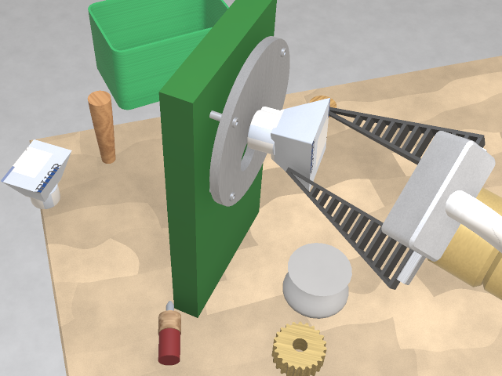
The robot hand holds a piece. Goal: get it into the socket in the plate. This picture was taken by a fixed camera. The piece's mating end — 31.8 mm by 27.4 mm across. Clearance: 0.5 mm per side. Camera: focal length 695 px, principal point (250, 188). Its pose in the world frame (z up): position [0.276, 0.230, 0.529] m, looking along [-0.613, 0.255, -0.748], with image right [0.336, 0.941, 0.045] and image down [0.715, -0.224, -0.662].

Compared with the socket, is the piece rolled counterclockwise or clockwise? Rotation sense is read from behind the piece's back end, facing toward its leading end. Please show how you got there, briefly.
Across its leading end, its midline runs from (246, 145) to (261, 112)
Matched to the socket, that would run from (246, 143) to (261, 114)
So it's rolled about 10° counterclockwise
Answer: counterclockwise
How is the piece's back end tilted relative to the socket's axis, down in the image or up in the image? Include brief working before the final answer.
Leading end at (253, 128)
30 mm back along its center line: (295, 140)
If it were straight, that would be at (294, 142)
The difference has a component of 2.8 px up in the image
At about 1.49 px/mm, that's 2.8 / 1.49 = 1.9 mm
Its back end leans asin(1.9 / 30) = 4° that way, so its leading end points down in the image
Answer: up
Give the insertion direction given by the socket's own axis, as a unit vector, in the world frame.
[-0.69, -0.72, 0.00]
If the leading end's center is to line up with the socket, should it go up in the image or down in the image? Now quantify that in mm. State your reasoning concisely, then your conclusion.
Leading end at (253, 128), socket at (248, 152)
Gap along the axis ≈ 3.5 mm
Pushed straight in, it lands at (249, 127)
Its miss has a component of 24.3 px up in the image
Scale that way ≈ 1.43 px/mm
Offset = 24.3 / 1.43 = 17.0 mm
Answer: 17.0 mm down
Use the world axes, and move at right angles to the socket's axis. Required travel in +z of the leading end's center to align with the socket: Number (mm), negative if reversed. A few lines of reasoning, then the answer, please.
Move down in the image ≈ 17.0 mm, along [0.53, -0.50, -0.69]
Move away from the camera ≈ 21.0 mm, along [-0.50, 0.47, -0.73]
z: 17.0 × -0.69 + 21.0 × -0.73 = -27.1 mm
Answer: -27.1
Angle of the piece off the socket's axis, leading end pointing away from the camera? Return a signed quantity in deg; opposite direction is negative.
-2
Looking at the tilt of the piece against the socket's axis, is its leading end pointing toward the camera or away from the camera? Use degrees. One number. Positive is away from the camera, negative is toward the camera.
-2
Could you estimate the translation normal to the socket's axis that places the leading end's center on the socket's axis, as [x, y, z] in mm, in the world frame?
[-1.5, 1.4, -26.9]
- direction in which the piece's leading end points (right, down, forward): [-0.94, -0.27, 0.21]
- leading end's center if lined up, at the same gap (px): (253, 154)
